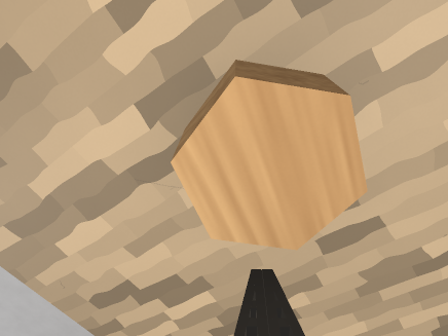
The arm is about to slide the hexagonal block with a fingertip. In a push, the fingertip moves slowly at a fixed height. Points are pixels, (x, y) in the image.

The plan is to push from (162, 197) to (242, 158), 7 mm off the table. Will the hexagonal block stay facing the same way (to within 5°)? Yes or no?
Yes
